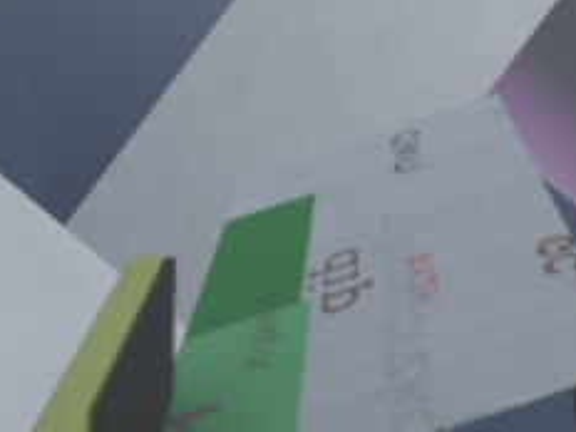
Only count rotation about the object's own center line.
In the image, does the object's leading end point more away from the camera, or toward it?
Away

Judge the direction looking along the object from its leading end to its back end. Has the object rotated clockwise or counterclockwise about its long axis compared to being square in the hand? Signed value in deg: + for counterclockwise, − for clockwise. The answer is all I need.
-19
